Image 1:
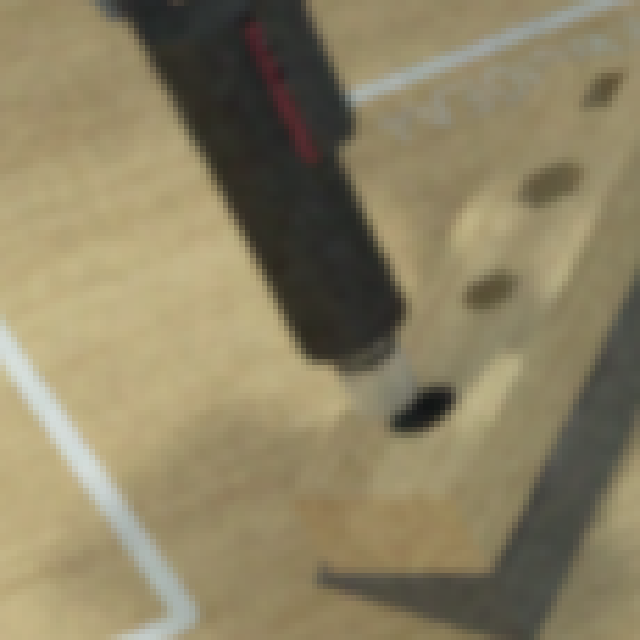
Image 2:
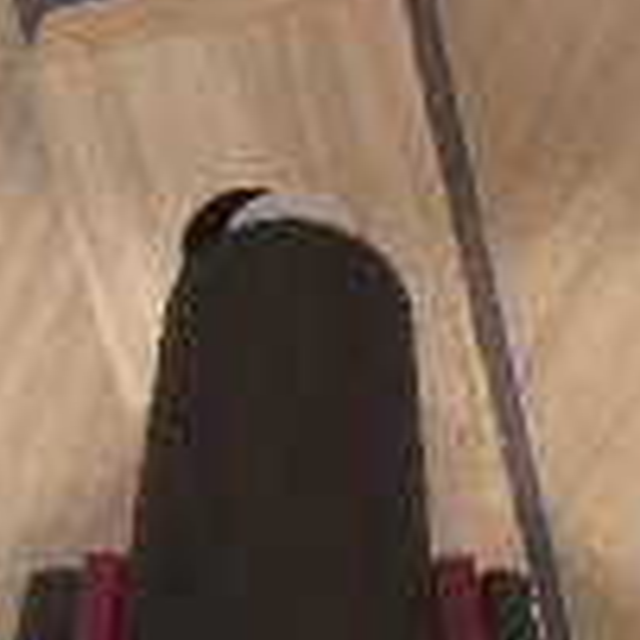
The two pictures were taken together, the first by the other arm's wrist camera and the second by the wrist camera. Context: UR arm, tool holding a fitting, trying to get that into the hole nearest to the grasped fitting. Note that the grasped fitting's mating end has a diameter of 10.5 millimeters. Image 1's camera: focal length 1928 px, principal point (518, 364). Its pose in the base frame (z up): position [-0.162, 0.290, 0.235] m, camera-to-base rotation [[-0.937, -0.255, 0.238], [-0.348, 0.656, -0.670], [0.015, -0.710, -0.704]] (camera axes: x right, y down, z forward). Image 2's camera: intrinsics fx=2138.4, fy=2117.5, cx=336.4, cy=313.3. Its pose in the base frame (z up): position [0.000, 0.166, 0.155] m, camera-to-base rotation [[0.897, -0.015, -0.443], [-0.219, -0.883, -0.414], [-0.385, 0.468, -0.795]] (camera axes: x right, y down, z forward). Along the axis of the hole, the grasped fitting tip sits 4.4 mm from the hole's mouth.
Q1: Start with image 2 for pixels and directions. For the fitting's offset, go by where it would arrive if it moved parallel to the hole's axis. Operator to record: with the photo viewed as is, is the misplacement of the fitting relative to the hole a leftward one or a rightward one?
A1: Rightward

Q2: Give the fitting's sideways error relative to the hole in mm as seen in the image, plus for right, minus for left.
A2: +2.8 mm

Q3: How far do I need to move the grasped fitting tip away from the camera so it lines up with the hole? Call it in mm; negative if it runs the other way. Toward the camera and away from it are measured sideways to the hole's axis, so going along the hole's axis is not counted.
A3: 2.8

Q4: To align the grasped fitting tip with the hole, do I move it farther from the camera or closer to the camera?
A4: Farther

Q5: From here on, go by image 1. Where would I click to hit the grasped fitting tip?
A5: (387, 397)

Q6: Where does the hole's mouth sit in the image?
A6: (422, 410)

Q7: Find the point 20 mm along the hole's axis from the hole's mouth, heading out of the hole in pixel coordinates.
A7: (369, 308)

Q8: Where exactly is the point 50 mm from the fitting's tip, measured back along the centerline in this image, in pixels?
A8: (252, 116)

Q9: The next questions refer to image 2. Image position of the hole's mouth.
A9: (254, 256)

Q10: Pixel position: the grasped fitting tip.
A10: (291, 248)

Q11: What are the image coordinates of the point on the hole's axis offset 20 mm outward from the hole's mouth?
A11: (246, 369)

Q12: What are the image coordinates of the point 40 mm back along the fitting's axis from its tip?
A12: (281, 535)

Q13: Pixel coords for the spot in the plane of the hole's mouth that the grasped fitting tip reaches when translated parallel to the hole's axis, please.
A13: (292, 226)

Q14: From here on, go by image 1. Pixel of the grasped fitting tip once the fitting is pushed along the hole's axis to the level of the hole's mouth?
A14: (399, 419)
